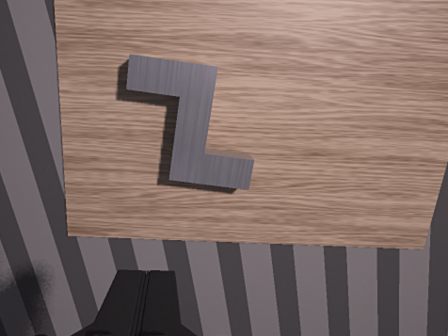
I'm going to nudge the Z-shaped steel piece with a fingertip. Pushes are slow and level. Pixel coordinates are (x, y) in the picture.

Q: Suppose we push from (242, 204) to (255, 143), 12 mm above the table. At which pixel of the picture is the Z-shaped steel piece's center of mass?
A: (192, 123)

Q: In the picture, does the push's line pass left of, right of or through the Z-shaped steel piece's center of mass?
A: Right of it

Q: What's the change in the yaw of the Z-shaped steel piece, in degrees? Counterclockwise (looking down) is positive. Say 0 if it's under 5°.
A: 25
